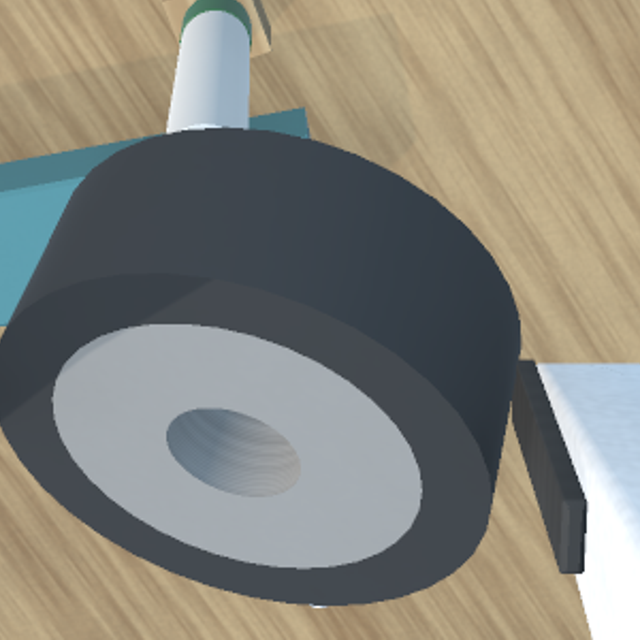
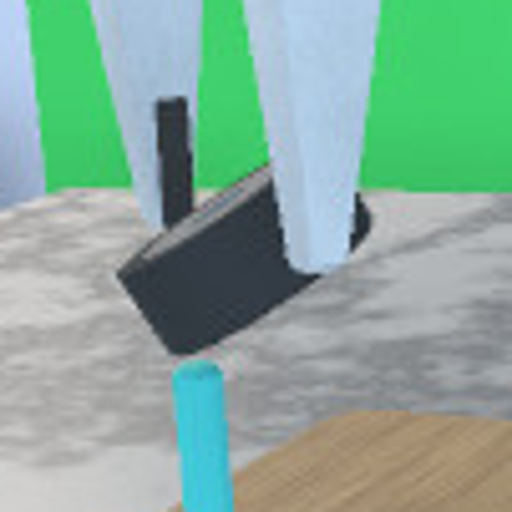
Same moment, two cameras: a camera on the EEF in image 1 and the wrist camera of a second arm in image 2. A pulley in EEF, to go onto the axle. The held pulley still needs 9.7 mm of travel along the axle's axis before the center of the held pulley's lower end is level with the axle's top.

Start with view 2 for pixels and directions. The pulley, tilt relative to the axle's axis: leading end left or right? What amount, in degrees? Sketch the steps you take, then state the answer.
Leading end at (273, 289)
10 mm back along its center line: (230, 224)
If it were straight, that would be at (268, 212)
The difference has a component of 38.1 px left
At about 7.84 px/mm, that's 38.1 / 7.84 = 4.9 mm
Its rear end leans asin(4.9 / 10) = 29° that way, so its leading end points right
Answer: Right, 29 deg
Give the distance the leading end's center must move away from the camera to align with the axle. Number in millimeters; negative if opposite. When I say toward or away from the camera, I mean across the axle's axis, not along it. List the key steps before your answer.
View 2: leading end at (273, 289), axle at (196, 364)
View 1: leading end at (285, 295), axle at (188, 347)
Let g be the gap along the axis, d the offset away from view 2's camera, and s the offset to the right in view 2
s ≈ 10.8 mm
In view 2 it looks 8.8 mm out along the axis: 0.97 g + 0.25 d - 0.01 s = 8.8
In view 1 it looks 6.1 mm across the axis (right is positive): -0.93 d + 0.36 s = 6.1
Solving: g = 9.8 mm, d = -2.4 mm
Answer: 2.4
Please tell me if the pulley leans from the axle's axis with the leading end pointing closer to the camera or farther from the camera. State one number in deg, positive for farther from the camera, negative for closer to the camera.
-4
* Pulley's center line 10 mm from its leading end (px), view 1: (245, 416)
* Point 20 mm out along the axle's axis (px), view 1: (175, 493)
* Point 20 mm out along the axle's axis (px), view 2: (183, 214)
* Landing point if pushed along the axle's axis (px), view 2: (278, 362)
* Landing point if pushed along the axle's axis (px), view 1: (283, 238)
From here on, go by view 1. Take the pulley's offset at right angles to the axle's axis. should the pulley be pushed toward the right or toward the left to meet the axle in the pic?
toward the left
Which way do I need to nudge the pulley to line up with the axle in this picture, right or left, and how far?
Left, 6.7 mm
